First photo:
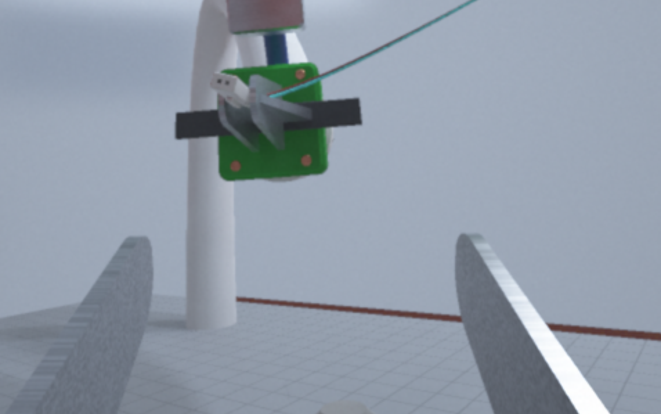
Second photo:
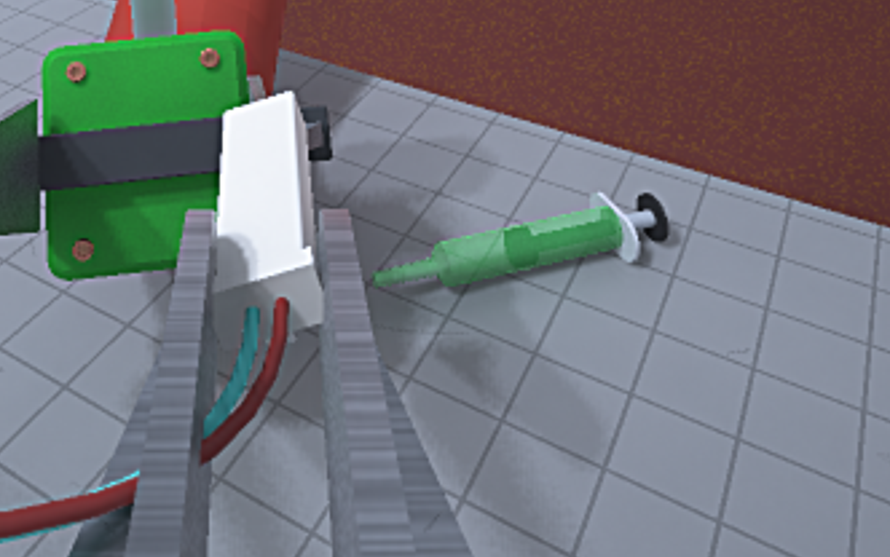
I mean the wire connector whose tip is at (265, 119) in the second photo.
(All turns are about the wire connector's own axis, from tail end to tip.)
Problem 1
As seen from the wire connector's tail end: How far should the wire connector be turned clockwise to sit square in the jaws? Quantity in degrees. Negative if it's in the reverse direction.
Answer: 18.4
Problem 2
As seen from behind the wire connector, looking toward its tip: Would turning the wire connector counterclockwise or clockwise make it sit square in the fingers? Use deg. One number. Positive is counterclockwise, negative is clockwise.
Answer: -18.4
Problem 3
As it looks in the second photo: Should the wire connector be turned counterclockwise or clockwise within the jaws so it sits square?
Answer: Clockwise
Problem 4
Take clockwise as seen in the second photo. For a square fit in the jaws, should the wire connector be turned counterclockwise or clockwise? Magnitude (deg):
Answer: Clockwise, 18.4°
